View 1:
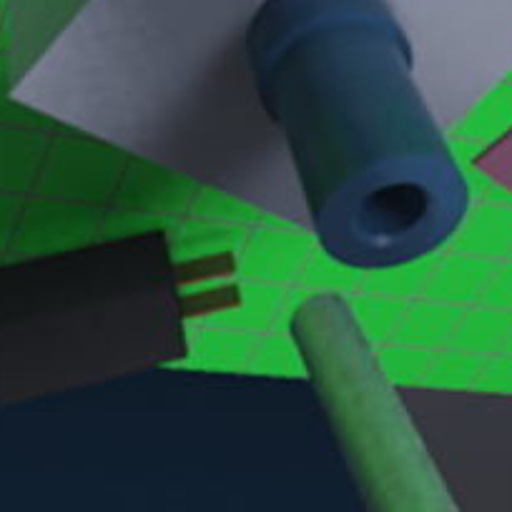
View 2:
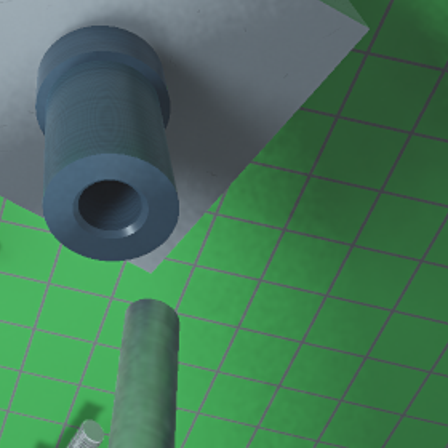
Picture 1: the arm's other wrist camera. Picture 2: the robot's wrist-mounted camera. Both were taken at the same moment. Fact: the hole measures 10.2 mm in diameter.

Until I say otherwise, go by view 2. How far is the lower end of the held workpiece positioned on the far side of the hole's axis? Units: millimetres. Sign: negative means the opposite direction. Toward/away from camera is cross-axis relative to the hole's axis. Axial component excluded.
12.9

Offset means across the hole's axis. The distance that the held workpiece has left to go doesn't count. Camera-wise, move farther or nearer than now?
Nearer

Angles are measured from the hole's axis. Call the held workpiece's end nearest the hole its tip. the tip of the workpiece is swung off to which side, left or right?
right

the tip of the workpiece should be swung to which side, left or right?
left

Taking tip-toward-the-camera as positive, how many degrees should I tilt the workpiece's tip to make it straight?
5 degrees
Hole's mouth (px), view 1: [394, 214]
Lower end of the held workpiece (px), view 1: [316, 312]
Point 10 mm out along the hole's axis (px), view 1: [419, 275]
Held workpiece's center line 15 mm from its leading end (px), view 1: [362, 407]
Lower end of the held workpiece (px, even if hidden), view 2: [152, 315]
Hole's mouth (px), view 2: [110, 209]
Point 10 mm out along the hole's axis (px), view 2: [113, 253]
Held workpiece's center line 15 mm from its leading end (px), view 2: [146, 391]
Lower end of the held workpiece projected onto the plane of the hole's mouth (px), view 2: [146, 270]
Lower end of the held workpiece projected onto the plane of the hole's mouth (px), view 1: [298, 251]

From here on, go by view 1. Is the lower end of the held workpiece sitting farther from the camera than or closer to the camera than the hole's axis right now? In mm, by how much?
0.4 mm farther

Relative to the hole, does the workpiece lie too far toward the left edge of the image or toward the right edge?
It lies too far toward the left edge.
